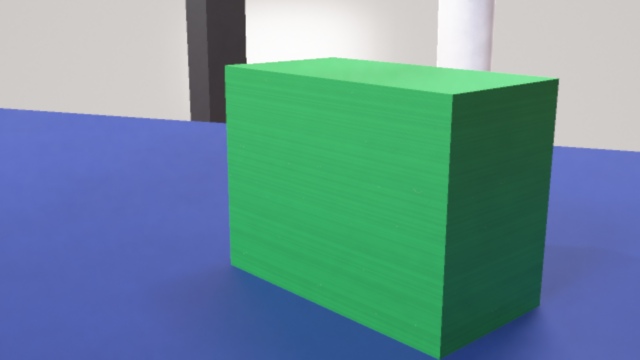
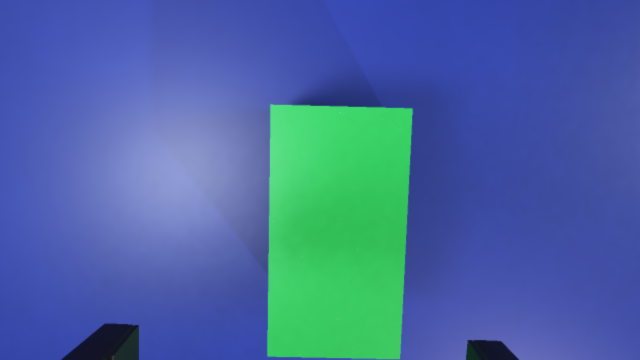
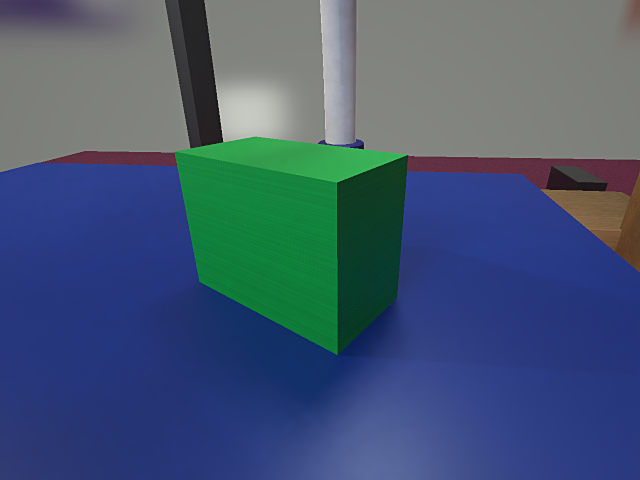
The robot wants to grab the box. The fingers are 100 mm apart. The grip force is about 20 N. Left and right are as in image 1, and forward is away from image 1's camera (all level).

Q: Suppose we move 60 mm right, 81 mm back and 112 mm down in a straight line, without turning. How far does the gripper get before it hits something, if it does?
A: All the way
